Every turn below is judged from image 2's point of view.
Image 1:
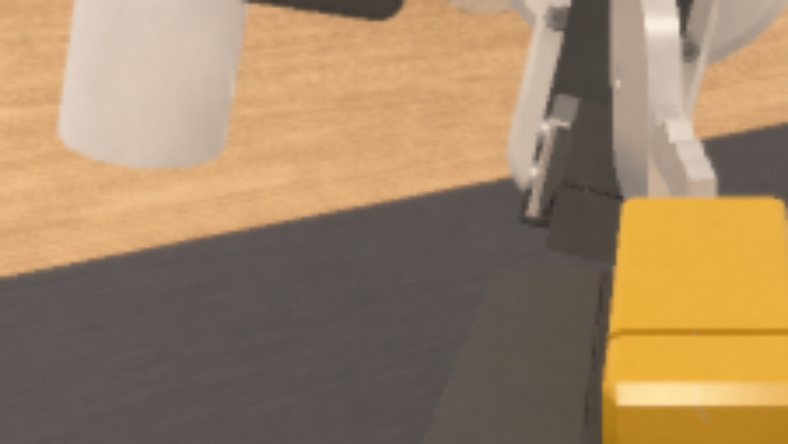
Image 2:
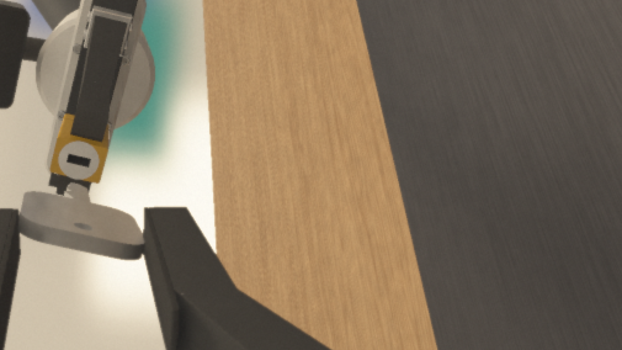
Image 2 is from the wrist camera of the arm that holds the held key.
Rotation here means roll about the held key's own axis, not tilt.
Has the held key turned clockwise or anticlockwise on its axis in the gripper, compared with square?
clockwise
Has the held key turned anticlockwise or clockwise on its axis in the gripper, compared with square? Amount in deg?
clockwise, 14.2°
